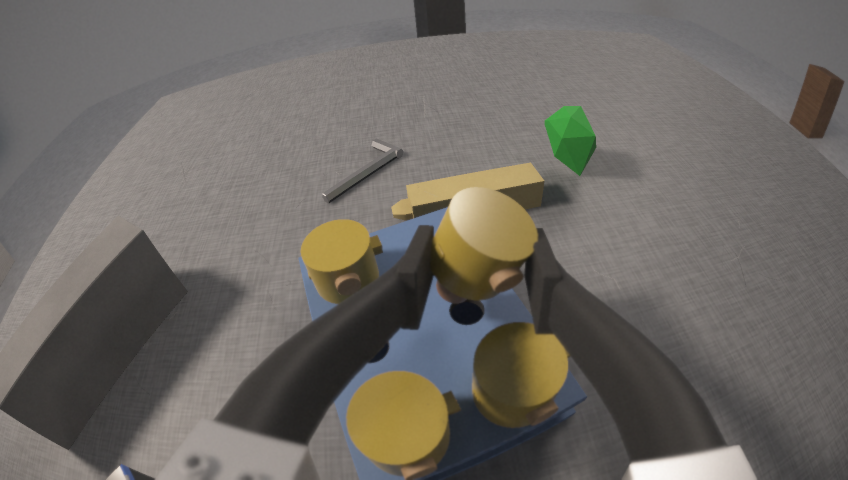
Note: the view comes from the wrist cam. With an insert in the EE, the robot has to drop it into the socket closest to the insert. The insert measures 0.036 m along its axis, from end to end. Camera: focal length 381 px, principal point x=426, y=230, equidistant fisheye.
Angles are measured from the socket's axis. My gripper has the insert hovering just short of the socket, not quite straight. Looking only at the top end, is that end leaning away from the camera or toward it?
Toward the camera.
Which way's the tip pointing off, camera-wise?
Away from the camera.
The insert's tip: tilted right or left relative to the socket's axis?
left
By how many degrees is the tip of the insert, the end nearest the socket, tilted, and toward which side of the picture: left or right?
21° to the left
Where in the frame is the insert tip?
x=452, y=288
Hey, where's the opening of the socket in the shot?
x=466, y=310
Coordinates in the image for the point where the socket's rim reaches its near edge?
x=467, y=324
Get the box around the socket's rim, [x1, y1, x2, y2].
[450, 296, 483, 324]
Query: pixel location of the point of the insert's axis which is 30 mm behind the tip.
x=486, y=235
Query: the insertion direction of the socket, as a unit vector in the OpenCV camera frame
[0.08, 0.72, 0.69]
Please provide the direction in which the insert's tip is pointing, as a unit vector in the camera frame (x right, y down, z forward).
[-0.29, 0.64, 0.71]
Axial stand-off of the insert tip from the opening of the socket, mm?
12.8 mm
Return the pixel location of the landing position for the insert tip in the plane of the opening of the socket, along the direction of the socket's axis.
x=453, y=309
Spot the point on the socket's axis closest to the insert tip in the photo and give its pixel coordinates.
x=466, y=289
